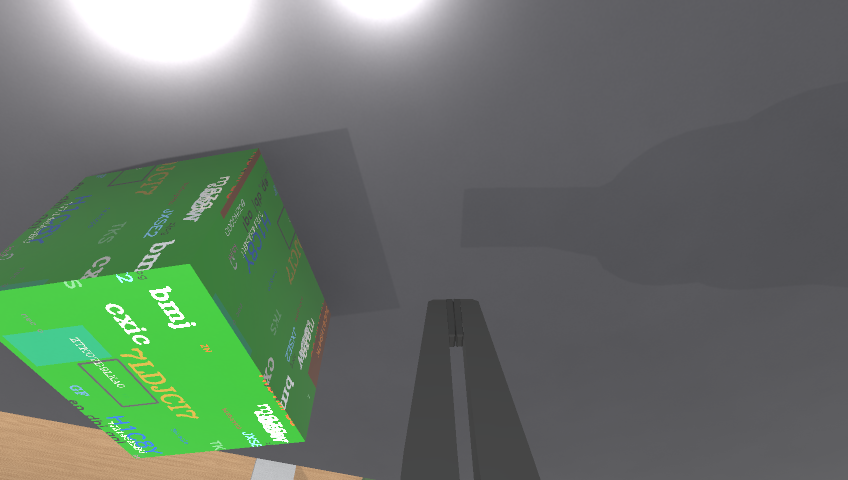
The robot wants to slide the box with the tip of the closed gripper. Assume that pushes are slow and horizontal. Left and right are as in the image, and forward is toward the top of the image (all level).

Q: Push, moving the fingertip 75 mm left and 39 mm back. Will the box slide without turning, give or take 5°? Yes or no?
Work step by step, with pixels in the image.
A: The push goes from [452, 303] to [247, 378].
In the image, it goes mostly left.
The center of mass is at [195, 308].
The push's line passes below the center of mass.
Pushing left, below the center of mass, turns it clockwise.
Answer: No
